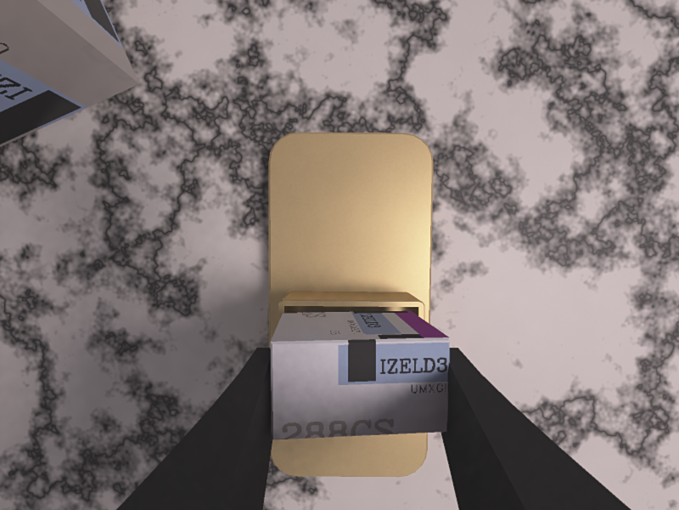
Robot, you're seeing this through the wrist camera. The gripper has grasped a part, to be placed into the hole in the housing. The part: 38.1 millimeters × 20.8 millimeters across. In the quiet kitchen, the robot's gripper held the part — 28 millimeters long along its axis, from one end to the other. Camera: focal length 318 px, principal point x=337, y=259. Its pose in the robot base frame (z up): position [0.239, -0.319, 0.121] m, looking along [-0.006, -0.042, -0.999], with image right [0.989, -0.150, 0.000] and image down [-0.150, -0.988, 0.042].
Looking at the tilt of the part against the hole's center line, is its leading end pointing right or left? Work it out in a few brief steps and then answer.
Leading end at x=347, y=345
20 mm back along its center line: x=356, y=373
If it were straight, that would be at x=350, y=372
The difference has a component of 6.4 px right
At about 4.23 px/mm, that's 6.4 / 4.23 = 1.5 mm
Its rear end leans asin(1.5 / 20) = 4° that way, so its leading end points left
Final answer: Left
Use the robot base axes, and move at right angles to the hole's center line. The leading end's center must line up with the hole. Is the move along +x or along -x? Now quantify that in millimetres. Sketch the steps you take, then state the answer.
Move right ≈ 1.2 mm, along [1.00, -0.03, 0.00]
Move to the far side ≈ 0.3 mm, along [-0.03, -1.00, 0.00]
x: 1.2 × 1.0 + 0.3 × -0.03 = 1.2 mm
Final answer: 1.2 mm +x
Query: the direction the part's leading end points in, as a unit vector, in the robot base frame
[-0.07, 0.02, -1.00]
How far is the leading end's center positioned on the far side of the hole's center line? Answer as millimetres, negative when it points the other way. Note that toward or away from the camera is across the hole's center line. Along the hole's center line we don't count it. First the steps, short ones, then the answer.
Leading end at x=347, y=345, hole at x=351, y=344
Gap along the axis ≈ 1.6 mm
Pushed straight in, it lands at x=347, y=344
Its miss has a component of 1.1 px to the near side
Scale that way ≈ 3.25 px/mm
Offset = 1.1 / 3.25 = 0.3 mm
Final answer: -0.3
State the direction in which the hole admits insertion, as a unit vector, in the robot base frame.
[0.00, 0.00, -1.00]
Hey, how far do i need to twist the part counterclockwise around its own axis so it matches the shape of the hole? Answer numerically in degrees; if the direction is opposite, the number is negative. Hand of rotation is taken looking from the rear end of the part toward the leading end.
0
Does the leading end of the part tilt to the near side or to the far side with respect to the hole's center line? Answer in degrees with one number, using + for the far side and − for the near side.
-1
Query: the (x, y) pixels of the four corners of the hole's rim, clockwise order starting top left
x=284, y=305, x=418, y=306, x=417, y=383, x=284, y=382
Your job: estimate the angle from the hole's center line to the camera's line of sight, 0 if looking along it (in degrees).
18
